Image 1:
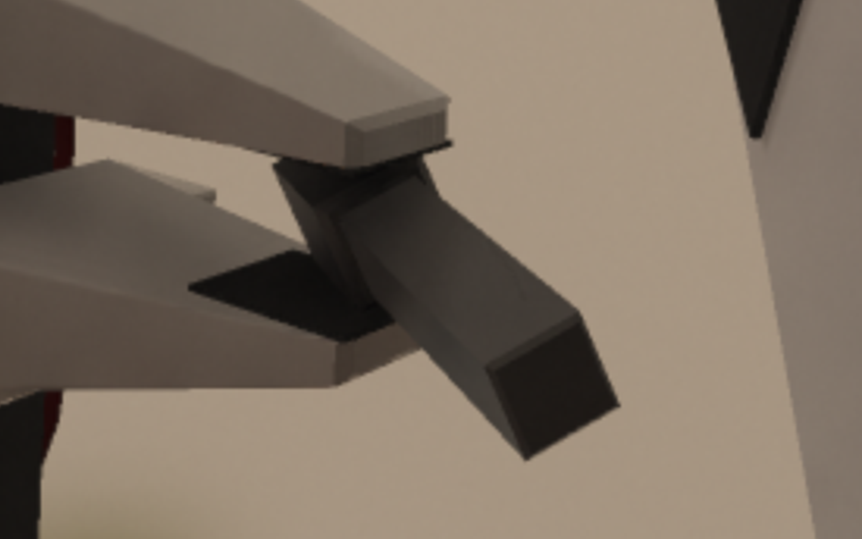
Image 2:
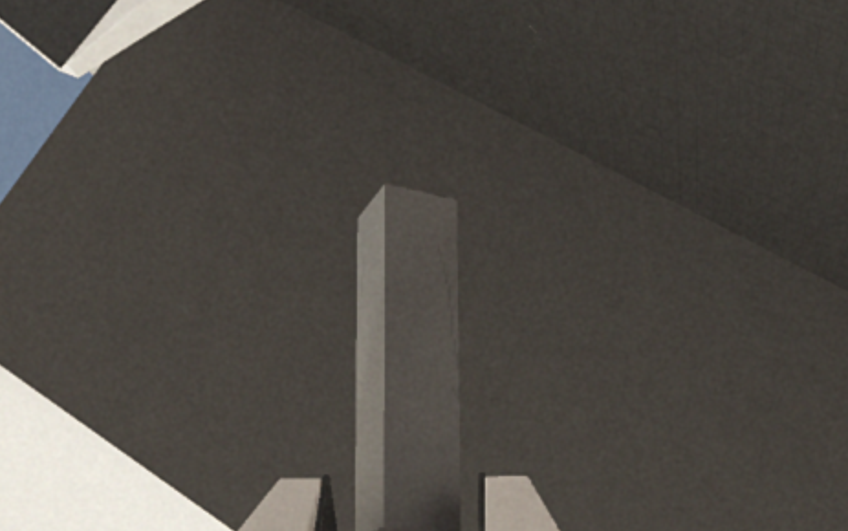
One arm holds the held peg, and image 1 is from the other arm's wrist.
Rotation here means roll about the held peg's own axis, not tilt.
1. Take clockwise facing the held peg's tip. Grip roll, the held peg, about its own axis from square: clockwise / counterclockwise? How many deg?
Counterclockwise, 27°

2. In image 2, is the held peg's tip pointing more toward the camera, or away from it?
Away

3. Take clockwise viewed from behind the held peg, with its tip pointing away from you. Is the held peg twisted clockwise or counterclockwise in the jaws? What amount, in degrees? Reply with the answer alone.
Clockwise, 27°
